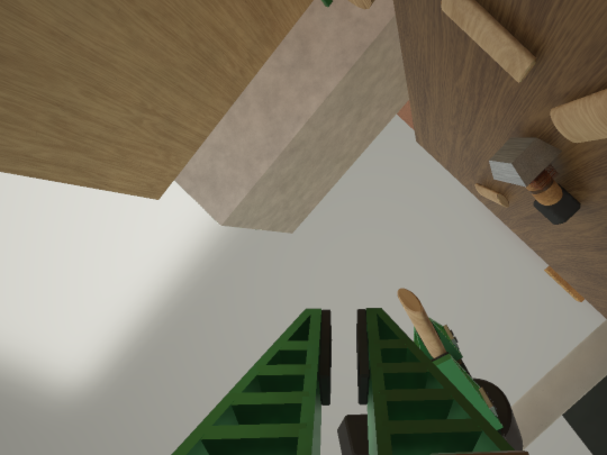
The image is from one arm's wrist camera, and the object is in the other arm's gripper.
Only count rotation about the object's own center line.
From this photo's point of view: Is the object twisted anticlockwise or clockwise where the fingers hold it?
anticlockwise
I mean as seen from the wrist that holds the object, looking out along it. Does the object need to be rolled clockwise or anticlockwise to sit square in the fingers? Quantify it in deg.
11° anticlockwise
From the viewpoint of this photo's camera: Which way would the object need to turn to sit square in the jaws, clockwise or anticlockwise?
clockwise
